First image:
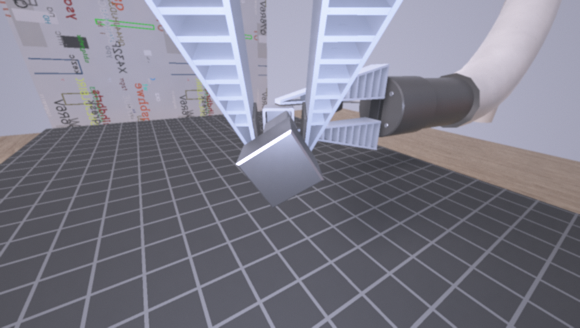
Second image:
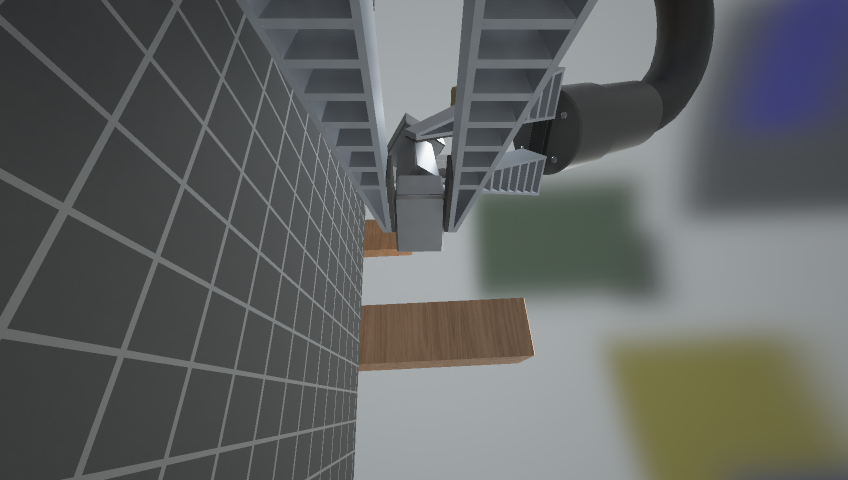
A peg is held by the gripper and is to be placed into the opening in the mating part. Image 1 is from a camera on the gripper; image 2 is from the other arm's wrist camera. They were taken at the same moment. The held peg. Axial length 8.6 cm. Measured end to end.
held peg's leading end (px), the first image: [280, 125]
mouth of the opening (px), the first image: [278, 120]
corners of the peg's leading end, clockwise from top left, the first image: [264, 124], [286, 109], [296, 125], [274, 139]
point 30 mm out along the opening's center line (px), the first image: [278, 128]
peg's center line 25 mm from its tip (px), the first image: [280, 134]
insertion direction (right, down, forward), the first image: [-0.04, -0.38, 0.92]
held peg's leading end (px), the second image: [417, 188]
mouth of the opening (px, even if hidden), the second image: [420, 202]
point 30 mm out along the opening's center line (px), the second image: [420, 179]
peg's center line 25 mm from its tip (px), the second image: [415, 171]
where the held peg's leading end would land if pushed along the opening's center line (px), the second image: [417, 198]
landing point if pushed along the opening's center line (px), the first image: [280, 121]

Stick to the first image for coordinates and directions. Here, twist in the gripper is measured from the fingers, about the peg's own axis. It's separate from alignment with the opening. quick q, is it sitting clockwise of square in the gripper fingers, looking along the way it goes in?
no

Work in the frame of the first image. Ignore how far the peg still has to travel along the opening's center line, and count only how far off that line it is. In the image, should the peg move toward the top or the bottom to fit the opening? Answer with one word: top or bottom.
top

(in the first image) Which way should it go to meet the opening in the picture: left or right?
Left

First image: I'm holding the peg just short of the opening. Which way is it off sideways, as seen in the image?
Right.

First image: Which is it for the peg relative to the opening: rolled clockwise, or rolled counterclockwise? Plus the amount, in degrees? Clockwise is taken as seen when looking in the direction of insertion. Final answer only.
32 degrees counterclockwise

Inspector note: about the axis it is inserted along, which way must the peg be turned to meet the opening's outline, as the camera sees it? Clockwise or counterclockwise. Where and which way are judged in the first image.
clockwise

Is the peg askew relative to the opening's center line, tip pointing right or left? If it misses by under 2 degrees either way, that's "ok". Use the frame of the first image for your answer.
ok

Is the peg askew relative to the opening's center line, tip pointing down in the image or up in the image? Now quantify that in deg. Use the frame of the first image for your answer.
3 degrees up

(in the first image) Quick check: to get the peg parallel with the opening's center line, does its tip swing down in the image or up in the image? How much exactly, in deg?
3 degrees down

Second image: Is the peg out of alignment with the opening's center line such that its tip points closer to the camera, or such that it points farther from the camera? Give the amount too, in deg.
0 degrees

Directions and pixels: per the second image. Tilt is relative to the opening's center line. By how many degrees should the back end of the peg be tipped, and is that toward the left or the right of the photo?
3°, toward the right.

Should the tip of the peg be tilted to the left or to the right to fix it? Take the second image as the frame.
The tip should be tilted to the left.
